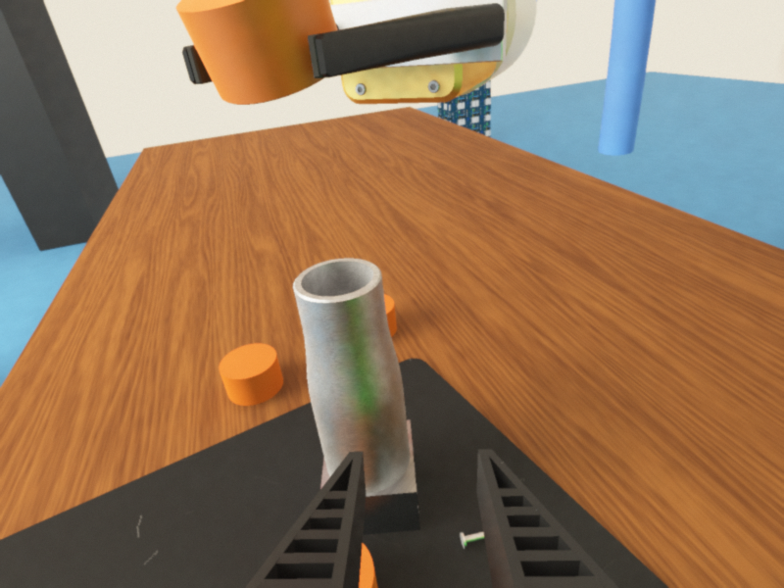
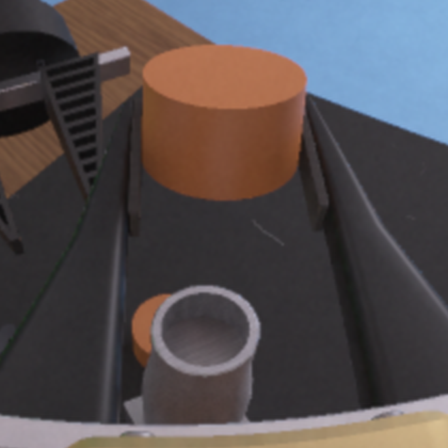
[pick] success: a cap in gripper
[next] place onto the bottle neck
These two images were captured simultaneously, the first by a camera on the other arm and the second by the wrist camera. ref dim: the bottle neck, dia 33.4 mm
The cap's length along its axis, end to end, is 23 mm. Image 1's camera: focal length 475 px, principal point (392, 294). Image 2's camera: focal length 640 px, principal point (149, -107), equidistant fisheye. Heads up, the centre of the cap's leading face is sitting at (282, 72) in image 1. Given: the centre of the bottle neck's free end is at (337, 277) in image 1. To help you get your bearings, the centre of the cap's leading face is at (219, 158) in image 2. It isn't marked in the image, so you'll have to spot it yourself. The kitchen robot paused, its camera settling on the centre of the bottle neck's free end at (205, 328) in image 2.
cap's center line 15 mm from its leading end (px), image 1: (259, 15)
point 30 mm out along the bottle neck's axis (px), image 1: (324, 201)
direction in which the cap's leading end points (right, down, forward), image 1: [0.23, 0.67, 0.71]
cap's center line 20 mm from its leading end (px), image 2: (224, 83)
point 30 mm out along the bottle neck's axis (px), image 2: (211, 281)
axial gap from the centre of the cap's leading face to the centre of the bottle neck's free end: 71.7 mm
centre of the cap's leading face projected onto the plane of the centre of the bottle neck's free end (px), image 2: (204, 302)
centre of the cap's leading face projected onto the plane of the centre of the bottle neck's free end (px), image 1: (323, 290)
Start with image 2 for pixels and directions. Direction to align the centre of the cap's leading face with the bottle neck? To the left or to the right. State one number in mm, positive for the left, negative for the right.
-1.5
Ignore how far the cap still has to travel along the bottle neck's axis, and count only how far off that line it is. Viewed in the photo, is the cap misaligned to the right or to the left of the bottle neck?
Left
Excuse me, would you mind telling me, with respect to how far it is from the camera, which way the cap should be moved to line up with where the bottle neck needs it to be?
Nearer the camera
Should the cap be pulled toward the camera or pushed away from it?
pulled
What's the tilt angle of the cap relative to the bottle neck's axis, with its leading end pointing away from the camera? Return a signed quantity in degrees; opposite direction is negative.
-17
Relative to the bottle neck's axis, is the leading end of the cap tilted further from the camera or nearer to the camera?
nearer
